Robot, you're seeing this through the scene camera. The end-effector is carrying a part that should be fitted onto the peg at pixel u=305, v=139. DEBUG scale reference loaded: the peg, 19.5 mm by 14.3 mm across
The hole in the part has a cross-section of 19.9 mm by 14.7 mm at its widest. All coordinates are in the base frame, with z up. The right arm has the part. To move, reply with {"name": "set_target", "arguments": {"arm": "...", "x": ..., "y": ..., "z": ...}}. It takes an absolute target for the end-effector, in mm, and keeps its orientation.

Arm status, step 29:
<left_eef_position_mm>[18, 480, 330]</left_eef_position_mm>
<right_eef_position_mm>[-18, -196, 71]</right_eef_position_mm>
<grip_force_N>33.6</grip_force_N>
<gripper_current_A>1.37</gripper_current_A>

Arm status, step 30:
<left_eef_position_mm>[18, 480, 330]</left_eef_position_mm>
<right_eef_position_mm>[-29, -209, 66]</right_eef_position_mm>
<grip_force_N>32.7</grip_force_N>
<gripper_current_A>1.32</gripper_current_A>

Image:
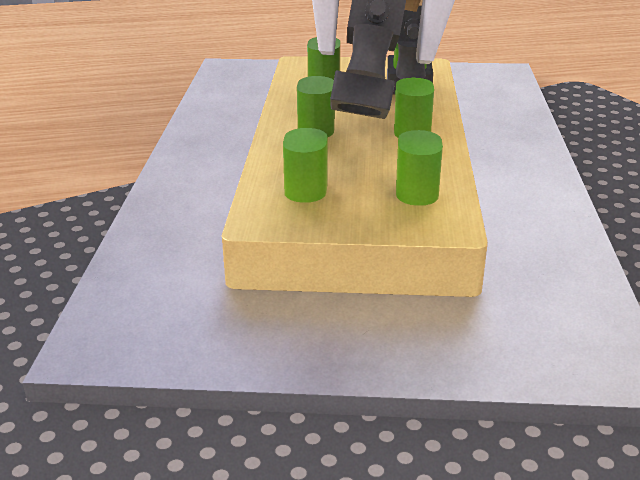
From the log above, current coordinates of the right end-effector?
[-29, -209, 66]
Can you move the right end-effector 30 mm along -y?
{"name": "set_target", "arguments": {"arm": "right", "x": -29, "y": -239, "z": 66}}
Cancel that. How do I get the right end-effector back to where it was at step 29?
{"name": "set_target", "arguments": {"arm": "right", "x": -18, "y": -196, "z": 71}}
